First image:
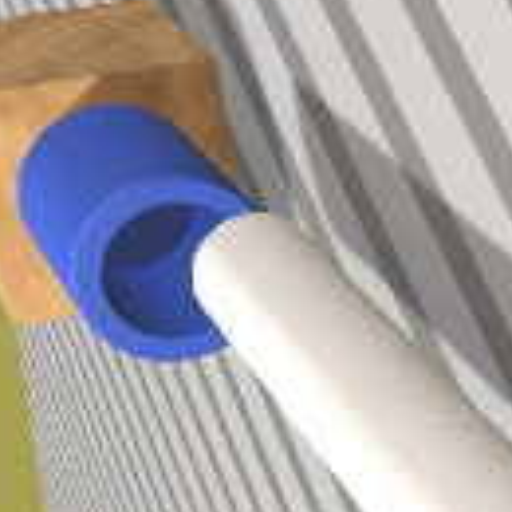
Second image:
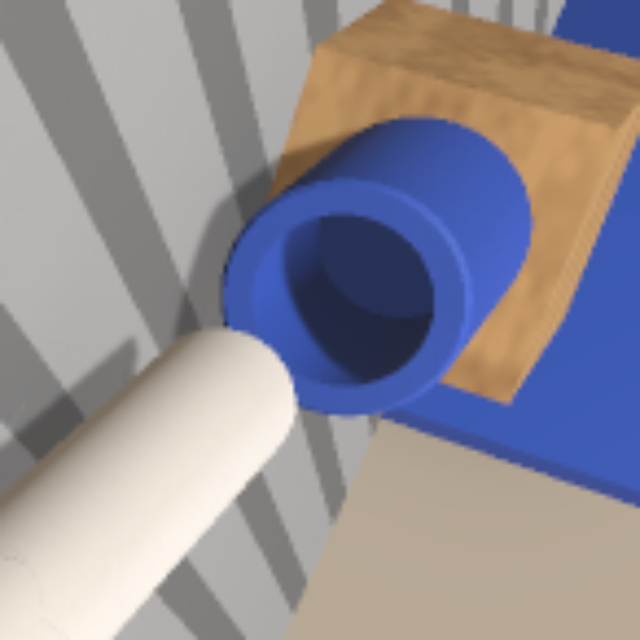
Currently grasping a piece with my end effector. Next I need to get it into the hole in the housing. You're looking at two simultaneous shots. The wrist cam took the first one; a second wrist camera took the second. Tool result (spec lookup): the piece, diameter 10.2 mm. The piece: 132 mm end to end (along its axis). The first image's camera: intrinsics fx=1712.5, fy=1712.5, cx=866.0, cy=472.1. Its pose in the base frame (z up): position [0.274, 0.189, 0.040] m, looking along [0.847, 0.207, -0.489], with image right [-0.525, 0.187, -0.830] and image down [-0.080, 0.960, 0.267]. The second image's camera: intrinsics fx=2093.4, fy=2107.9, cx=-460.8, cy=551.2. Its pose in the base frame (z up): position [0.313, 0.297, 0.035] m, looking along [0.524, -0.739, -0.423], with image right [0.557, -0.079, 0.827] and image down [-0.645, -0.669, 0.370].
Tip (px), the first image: x=256, y=271
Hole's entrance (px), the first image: x=178, y=271
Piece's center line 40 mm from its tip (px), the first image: x=440, y=480
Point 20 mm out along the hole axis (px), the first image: x=245, y=356
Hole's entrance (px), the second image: x=341, y=301
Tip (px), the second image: x=220, y=399
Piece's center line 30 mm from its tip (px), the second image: x=65, y=555
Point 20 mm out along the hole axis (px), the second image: x=262, y=383
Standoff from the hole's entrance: 14 mm
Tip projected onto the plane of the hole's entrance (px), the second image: x=277, y=341
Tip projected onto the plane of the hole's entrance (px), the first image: x=207, y=217
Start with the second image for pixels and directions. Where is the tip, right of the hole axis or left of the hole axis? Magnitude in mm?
Left, 4 mm
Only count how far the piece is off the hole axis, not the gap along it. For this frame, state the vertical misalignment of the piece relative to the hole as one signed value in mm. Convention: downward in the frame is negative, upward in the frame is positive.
-4 mm
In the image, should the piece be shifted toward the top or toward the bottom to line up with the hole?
Toward the top
